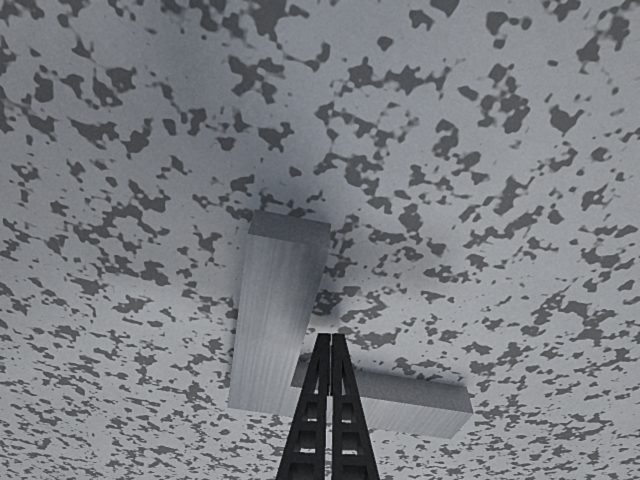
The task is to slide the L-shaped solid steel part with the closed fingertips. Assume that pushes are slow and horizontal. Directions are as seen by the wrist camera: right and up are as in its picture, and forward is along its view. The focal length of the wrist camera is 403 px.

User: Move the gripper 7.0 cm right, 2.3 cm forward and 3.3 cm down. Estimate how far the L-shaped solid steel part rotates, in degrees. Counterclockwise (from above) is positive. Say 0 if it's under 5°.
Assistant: 0
